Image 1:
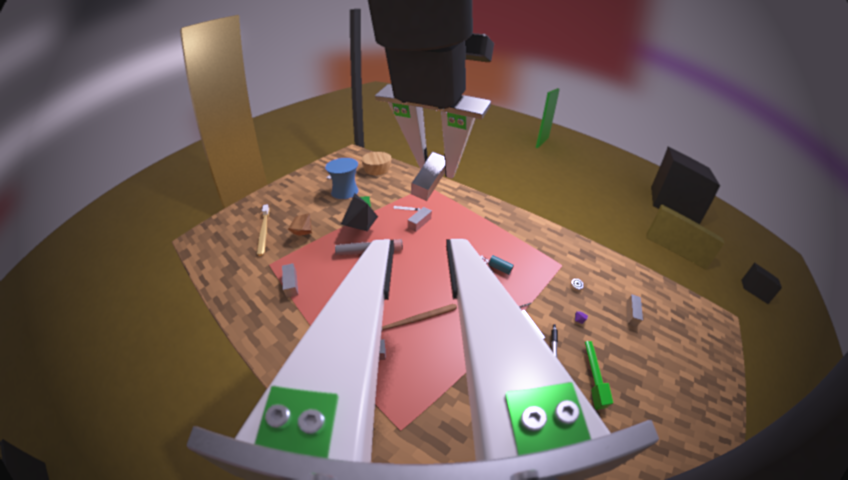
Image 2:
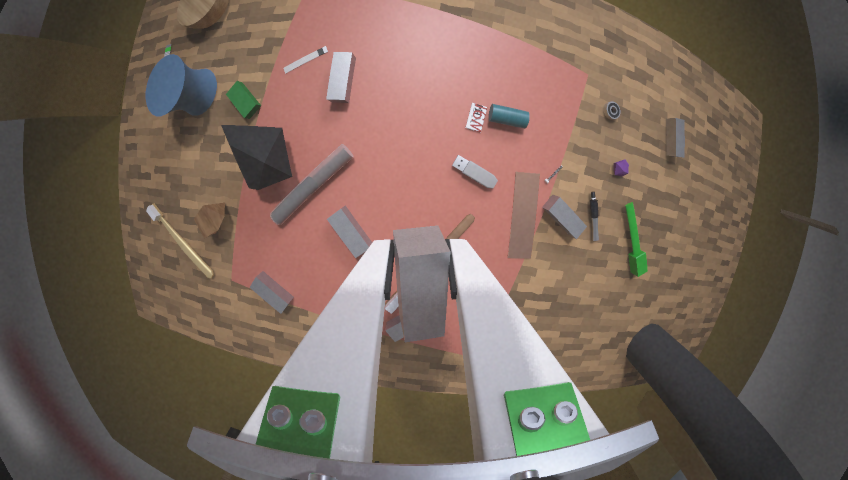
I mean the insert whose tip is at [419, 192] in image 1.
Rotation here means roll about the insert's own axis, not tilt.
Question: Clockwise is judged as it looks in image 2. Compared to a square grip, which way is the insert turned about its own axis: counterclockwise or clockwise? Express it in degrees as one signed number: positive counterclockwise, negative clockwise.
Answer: +10
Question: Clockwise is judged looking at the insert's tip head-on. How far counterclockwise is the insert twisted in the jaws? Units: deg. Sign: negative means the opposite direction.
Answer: -10
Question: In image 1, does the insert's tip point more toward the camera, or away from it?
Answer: toward
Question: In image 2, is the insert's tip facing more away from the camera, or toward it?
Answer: away
